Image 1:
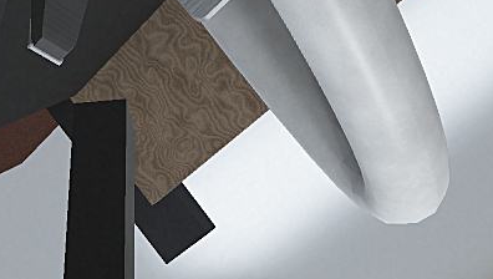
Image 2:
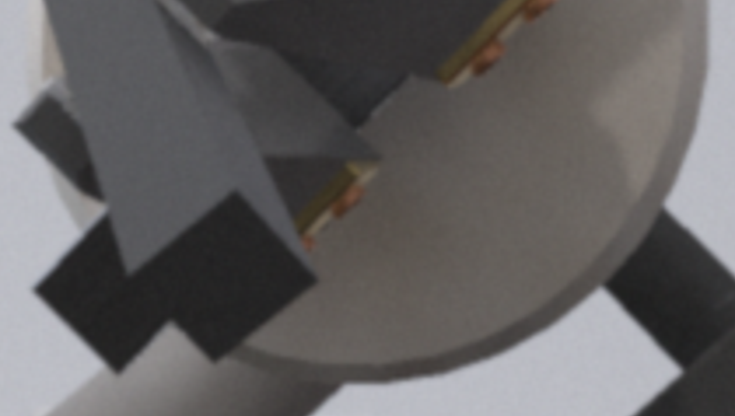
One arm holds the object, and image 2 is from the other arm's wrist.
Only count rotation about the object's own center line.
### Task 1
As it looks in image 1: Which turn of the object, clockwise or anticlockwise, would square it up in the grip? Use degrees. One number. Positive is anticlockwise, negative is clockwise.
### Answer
-8
